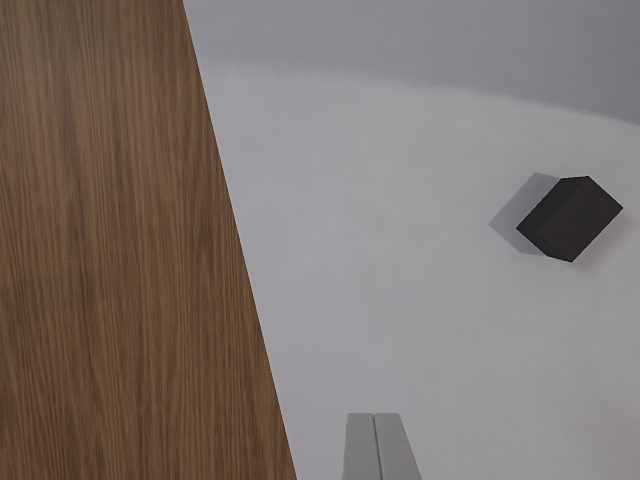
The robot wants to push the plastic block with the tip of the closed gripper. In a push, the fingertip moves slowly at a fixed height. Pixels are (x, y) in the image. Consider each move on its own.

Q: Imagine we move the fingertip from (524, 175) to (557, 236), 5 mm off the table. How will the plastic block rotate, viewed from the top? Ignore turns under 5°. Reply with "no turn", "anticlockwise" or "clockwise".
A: anticlockwise

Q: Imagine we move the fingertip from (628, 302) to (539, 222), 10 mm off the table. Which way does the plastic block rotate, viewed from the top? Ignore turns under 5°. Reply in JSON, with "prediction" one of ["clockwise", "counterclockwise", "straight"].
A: {"prediction": "clockwise"}

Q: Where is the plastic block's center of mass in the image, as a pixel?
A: (566, 218)
